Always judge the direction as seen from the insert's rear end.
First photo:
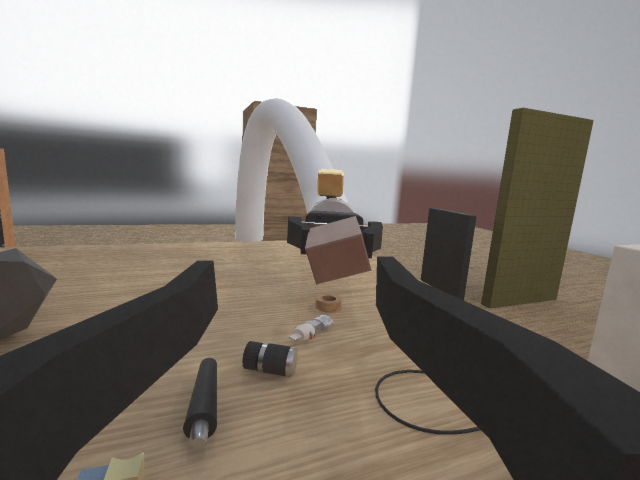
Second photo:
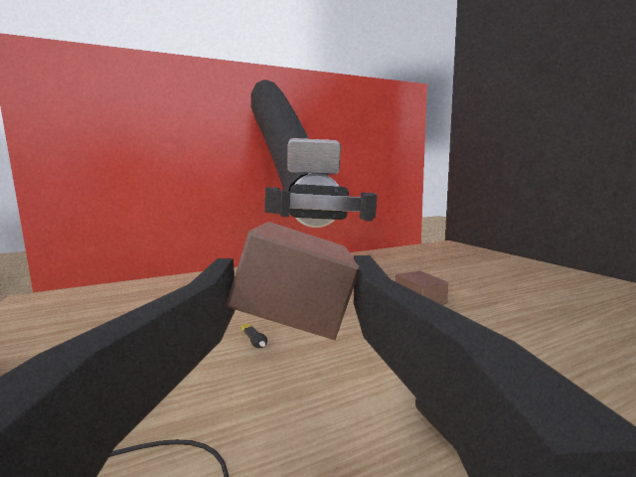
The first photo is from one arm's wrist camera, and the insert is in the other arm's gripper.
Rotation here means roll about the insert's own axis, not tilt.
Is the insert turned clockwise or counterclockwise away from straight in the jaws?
clockwise
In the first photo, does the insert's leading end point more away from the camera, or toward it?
toward
